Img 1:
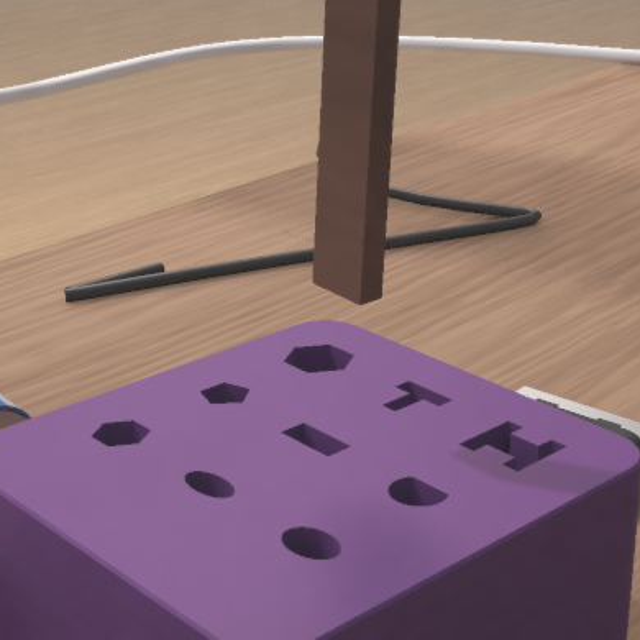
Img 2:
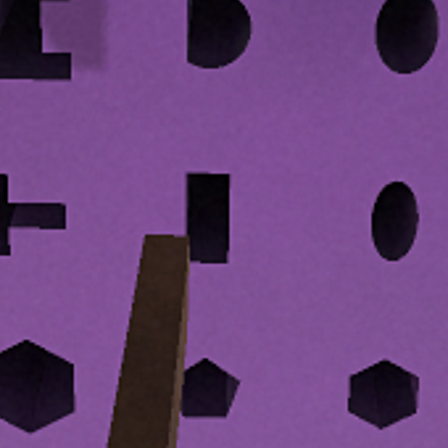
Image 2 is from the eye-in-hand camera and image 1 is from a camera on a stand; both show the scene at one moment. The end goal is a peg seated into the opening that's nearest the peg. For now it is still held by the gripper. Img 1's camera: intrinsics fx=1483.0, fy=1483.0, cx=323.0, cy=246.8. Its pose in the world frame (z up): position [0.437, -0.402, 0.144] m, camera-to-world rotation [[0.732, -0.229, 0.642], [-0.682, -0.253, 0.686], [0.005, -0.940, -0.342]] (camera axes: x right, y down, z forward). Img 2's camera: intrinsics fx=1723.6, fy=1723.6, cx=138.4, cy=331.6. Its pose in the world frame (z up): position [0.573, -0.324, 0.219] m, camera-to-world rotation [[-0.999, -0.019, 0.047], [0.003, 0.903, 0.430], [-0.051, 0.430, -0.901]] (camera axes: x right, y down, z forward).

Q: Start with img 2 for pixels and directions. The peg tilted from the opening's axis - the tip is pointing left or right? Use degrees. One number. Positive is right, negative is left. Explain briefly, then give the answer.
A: Tip at [166, 284]
30 mm back along its center line: [148, 416]
If it were straight, that would be at [152, 431]
The difference has a component of 5.2 px left
At about 12.13 px/mm, that's 5.2 / 12.13 = 0.4 mm
Its tail end leans asin(0.4 / 30) = 1° that way, so its tip points right
=> +1

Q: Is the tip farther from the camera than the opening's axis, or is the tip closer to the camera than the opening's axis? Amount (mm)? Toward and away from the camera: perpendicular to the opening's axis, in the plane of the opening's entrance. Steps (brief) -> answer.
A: Img 2: tip at [166, 284], opening at [207, 218]
Img 1: tip at [346, 290], opening at [315, 439]
Let g be the gap along the axis, d the offset away from img 2's camera, and s the offset to the right in img 2
s ≈ -3.8 mm
In img 2 it looks 6.6 mm out along the axis: 0.37 g + 0.93 d + 0.03 s = 6.6
In img 1 it looks 21.8 mm out along the axis: 0.89 g + 0.35 d - 0.29 s = 21.8
Solving: g = 24.2 mm, d = -2.4 mm
=> closer, 2.4 mm

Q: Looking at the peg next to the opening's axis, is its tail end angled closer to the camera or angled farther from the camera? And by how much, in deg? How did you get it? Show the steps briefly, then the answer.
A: Tip at [166, 284]
30 mm back along its center line: [148, 416]
If it were straight, that would be at [152, 431]
The difference has a component of 14.2 px closer to the camera
At about 10.66 px/mm, that's 14.2 / 10.66 = 1.3 mm
Its tail end leans asin(1.3 / 30) = 2° that way, so its tip points farther from the camera
=> closer, 2°
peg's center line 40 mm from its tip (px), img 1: [361, 23]
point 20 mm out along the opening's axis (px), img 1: [316, 318]
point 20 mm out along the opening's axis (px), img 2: [204, 292]
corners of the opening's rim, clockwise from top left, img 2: [186, 172], [230, 173], [228, 263], [185, 262]
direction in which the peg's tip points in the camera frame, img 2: [0.06, -0.39, 0.92]
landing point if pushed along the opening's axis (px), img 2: [174, 196]
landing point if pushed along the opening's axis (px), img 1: [345, 437]
